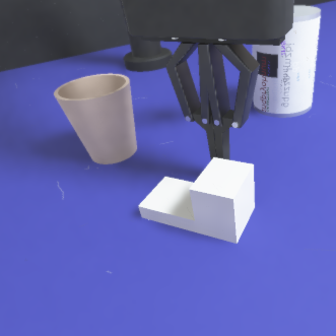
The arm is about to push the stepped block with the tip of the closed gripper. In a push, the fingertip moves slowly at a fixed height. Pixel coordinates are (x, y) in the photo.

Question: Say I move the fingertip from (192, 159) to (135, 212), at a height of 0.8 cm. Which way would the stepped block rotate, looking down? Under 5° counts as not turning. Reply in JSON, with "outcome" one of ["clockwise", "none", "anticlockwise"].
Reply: {"outcome": "anticlockwise"}
